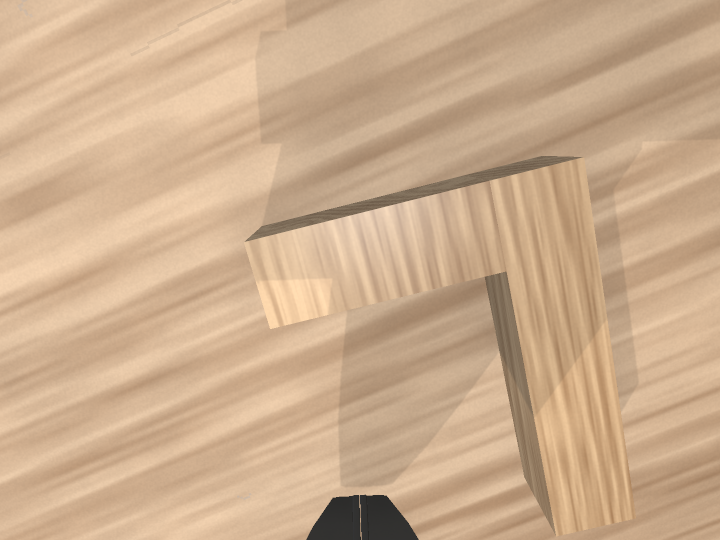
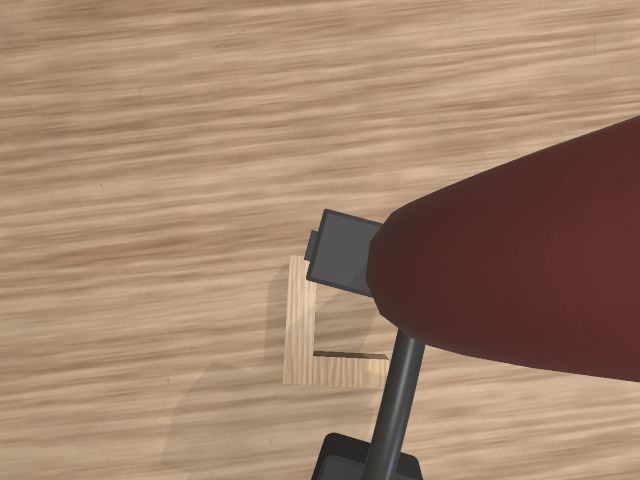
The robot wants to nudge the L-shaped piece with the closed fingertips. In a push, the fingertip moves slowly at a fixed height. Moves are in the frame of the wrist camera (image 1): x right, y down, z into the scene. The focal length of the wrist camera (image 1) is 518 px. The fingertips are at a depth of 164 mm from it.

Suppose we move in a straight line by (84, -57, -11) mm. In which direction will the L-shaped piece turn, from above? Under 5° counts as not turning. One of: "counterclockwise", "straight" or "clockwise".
counterclockwise

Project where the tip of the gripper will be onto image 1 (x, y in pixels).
(644, 328)

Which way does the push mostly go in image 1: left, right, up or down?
right

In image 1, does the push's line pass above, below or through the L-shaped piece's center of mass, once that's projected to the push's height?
Below it
